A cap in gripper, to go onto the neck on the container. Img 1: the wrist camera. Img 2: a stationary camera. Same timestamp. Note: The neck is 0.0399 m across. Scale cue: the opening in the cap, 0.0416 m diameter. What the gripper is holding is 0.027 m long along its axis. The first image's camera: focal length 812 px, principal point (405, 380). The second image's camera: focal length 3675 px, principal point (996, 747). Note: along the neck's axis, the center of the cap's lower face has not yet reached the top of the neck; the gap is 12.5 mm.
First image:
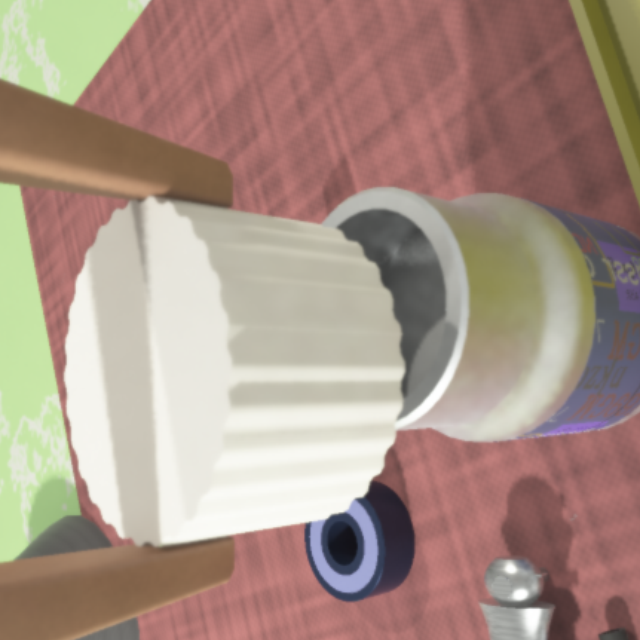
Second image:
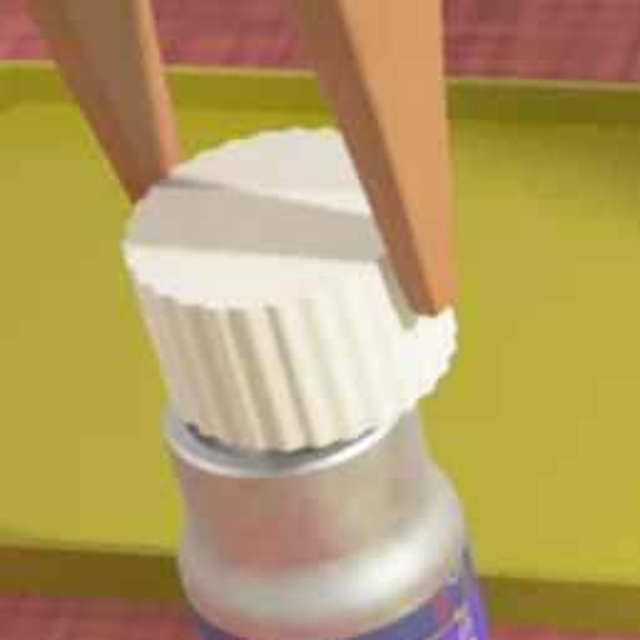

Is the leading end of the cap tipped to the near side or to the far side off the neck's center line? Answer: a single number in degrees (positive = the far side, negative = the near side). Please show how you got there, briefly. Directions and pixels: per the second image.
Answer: If it were straight, the cap would be seen about 56° from end-on
It's seen about 54° from end-on
Its back end leans 56 - 54 = 2° to the near side, so its leading end points to the far side
Answer: 2

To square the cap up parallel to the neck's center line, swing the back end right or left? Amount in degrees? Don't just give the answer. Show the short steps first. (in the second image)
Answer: Leading end at (312, 356)
20 mm back along its center line: (282, 253)
If it were straight, that would be at (286, 249)
The difference has a component of 5.1 px left
At about 6.67 px/mm, that's 5.1 / 6.67 = 0.8 mm
Its back end leans asin(0.8 / 20) = 2° that way, so its leading end points right
Answer: 2° right

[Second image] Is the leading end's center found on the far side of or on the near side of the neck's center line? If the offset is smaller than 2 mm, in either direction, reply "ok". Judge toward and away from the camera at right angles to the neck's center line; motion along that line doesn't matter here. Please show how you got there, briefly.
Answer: The second image: leading end at (312, 356), neck at (285, 396)
The first image: leading end at (301, 372), neck at (368, 309)
Let g be the gap along the axis, d the offset away from the second image's camera, and s the offset to the right in the second image
s ≈ 5.5 mm
In the second image it looks 5.1 mm out along the axis: 0.82 g + 0.57 d = 5.1
In the first image it looks 9.7 mm out along the axis: 0.71 g - 0.44 d - 0.56 s = 9.7
Solving: g = 12.4 mm, d = -9.0 mm
Answer: Near side

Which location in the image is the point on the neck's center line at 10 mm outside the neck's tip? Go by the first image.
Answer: (323, 305)

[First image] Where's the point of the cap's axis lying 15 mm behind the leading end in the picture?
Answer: (215, 372)

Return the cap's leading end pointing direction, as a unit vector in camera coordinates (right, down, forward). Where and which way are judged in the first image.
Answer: [0.71, -0.01, 0.71]

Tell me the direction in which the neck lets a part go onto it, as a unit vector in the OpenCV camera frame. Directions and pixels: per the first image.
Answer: [0.67, -0.01, 0.74]

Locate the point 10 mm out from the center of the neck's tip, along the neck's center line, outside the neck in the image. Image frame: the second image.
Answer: (273, 345)

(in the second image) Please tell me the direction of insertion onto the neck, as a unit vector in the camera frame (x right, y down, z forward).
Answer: [0.07, 0.74, 0.67]

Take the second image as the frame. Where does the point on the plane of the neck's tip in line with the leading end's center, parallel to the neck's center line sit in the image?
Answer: (327, 420)

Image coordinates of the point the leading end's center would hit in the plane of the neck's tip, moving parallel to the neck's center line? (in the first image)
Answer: (358, 372)

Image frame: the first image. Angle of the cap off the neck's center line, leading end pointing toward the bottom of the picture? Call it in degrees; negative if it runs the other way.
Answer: 0

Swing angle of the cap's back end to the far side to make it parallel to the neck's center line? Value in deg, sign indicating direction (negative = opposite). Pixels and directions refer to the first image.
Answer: -3

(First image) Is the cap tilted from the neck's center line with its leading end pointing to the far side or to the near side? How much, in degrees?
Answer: 3° to the near side
